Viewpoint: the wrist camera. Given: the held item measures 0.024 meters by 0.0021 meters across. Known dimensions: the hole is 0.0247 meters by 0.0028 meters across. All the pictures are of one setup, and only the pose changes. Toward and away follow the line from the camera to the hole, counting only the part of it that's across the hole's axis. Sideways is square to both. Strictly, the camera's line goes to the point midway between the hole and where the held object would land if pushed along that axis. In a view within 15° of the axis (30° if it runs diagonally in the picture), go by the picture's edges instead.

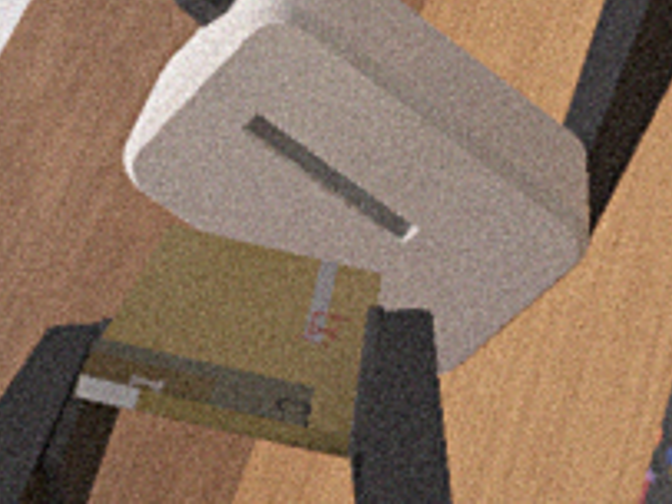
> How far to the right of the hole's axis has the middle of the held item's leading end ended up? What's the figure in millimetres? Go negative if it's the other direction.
-4.1

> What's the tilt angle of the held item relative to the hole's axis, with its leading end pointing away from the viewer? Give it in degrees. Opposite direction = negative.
22

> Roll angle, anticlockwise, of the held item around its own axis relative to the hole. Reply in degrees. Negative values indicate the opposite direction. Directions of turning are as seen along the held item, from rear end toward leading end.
27

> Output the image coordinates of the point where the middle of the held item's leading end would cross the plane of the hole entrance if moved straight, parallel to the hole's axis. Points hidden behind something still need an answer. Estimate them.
(299, 168)

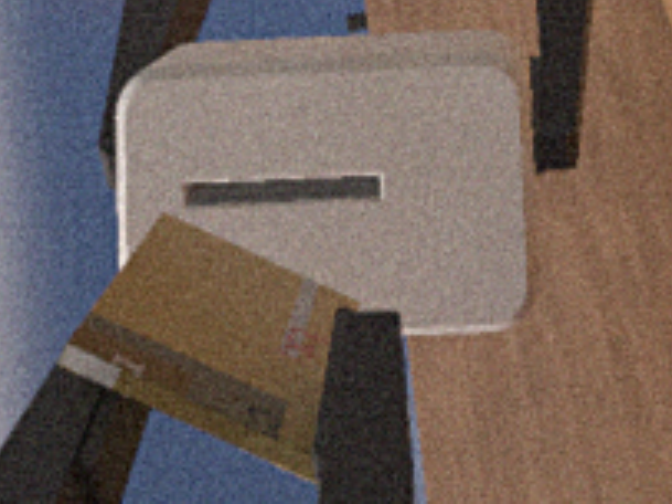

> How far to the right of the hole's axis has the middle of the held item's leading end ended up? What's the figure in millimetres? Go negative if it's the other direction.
2.0

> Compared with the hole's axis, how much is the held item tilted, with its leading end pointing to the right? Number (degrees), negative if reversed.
-3

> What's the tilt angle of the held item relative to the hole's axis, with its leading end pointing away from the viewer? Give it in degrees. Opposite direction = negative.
2

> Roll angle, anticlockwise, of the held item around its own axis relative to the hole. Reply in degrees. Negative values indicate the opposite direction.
-27

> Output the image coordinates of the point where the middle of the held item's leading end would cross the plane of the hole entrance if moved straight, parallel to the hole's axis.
(292, 206)

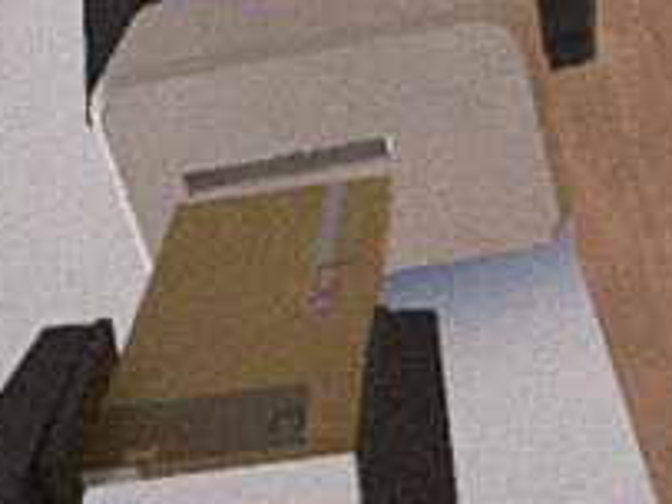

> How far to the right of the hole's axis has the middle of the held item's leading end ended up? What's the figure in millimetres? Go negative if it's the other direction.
0.6

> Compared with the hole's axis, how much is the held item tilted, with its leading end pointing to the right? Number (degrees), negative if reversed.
0

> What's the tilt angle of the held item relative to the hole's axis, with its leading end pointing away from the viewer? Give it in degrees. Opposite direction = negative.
0

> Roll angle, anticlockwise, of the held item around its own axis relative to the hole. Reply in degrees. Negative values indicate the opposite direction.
-3

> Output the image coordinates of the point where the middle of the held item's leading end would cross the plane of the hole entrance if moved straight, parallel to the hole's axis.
(300, 137)

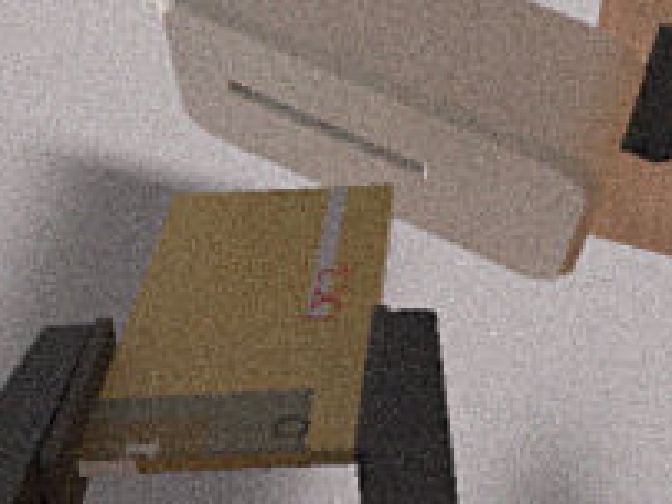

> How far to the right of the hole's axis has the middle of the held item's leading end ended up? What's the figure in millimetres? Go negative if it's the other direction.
-0.2

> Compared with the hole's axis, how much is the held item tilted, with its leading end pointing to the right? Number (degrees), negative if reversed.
-10

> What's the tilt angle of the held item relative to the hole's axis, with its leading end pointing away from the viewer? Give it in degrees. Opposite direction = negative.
33

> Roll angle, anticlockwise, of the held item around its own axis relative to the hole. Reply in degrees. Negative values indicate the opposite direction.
14

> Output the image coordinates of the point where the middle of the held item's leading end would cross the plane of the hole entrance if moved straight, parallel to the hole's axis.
(322, 127)

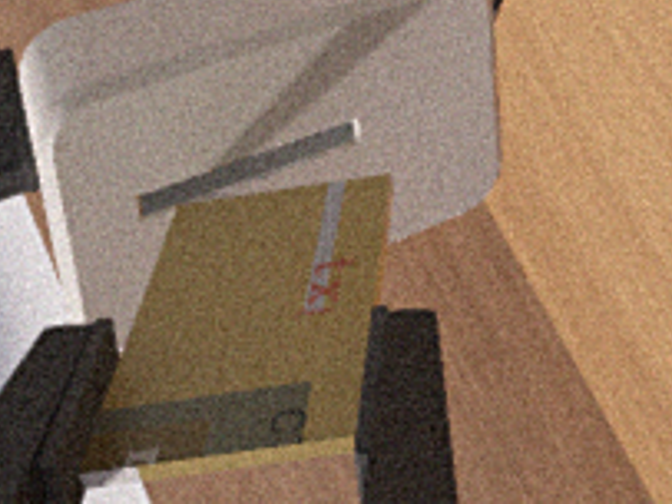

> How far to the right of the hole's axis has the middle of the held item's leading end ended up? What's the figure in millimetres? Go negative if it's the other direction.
1.8

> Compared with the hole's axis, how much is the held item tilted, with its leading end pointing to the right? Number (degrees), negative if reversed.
27

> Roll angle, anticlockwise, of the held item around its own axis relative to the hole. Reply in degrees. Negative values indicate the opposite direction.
7

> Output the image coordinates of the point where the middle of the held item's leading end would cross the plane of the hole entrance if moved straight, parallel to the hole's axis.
(271, 166)

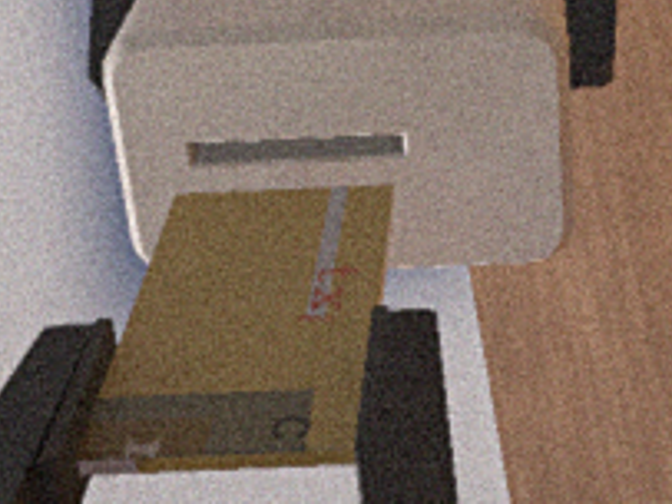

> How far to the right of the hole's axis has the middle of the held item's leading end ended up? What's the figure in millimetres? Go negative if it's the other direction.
0.0

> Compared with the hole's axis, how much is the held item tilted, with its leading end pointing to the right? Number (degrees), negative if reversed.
0

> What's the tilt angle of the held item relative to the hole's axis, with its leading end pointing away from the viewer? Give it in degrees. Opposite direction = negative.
0

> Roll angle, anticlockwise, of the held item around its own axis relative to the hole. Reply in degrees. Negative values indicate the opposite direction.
0

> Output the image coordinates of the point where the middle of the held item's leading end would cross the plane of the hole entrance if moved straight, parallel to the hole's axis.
(297, 150)

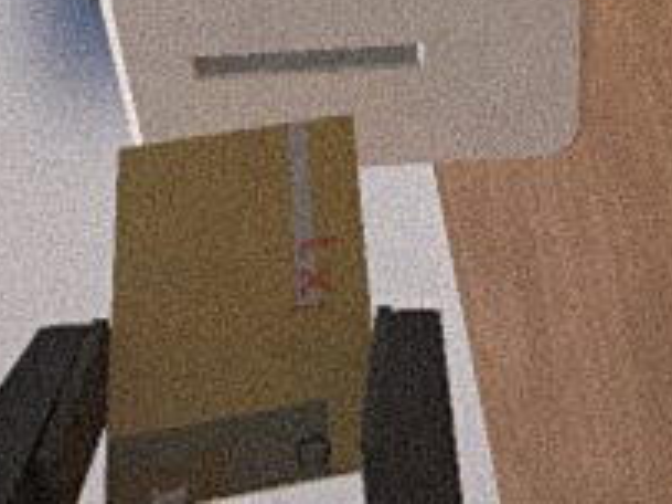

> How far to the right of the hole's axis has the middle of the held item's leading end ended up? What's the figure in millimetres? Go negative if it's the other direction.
-6.3

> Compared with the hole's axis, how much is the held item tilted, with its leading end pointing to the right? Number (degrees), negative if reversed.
-11

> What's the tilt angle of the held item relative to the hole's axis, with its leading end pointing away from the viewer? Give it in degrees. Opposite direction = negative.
-19

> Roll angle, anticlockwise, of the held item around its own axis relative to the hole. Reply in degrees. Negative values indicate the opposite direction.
-2

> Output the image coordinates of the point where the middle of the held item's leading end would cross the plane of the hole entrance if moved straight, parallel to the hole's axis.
(249, 68)

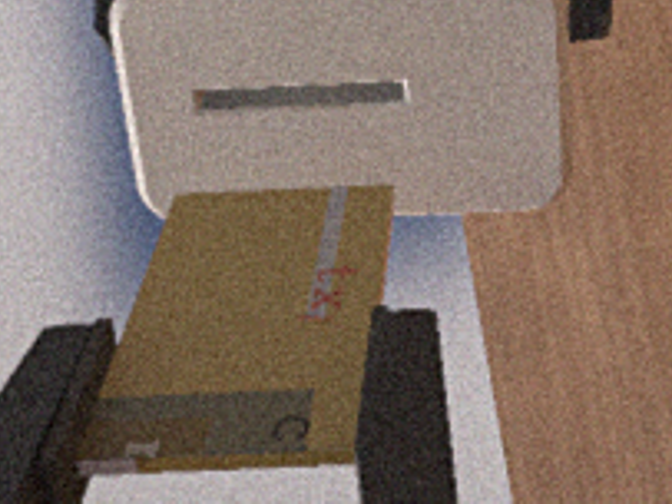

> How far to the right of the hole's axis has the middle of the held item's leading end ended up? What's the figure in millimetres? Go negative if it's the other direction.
1.2

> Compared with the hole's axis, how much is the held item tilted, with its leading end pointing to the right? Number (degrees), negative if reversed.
0

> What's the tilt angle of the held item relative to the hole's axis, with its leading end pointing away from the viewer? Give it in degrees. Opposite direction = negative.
0

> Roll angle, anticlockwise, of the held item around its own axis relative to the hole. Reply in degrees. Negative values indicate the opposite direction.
0

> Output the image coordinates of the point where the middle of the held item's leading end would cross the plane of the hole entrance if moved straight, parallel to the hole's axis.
(302, 129)
